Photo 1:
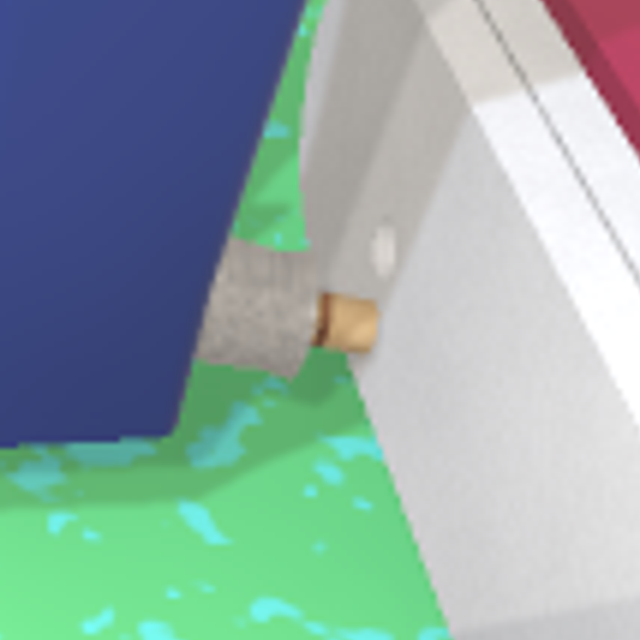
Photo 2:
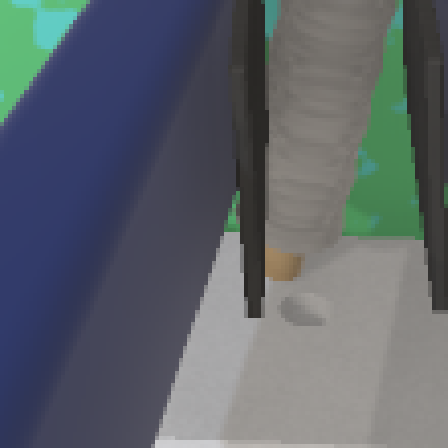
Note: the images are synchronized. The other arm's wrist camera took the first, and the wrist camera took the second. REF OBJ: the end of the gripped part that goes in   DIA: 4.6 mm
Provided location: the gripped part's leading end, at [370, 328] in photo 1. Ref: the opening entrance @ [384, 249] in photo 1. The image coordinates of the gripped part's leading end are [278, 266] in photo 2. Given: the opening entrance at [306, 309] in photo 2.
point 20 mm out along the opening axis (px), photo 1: [149, 234]
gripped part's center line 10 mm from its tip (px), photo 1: [253, 306]
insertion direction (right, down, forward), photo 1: [0.98, 0.07, 0.16]
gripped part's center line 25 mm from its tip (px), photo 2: [325, 55]
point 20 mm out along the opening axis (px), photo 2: [318, 130]
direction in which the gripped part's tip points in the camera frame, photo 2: [-0.14, 0.86, 0.49]
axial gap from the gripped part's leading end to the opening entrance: 0 mm
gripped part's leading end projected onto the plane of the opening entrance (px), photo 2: [278, 270]
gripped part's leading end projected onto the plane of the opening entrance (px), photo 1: [375, 328]

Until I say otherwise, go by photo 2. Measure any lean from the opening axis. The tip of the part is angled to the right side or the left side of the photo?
It is angled to the left side.

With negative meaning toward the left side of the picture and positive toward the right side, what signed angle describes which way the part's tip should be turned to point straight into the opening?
+7°

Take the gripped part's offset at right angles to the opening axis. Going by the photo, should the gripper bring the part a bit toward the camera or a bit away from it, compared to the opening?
A bit toward the camera, 6 mm.

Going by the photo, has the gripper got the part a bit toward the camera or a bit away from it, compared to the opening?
A bit away from the camera, 6 mm.

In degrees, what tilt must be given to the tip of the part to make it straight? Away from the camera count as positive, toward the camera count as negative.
-3°

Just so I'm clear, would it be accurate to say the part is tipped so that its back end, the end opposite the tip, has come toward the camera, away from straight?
Yes

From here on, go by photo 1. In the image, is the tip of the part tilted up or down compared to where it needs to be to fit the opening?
down
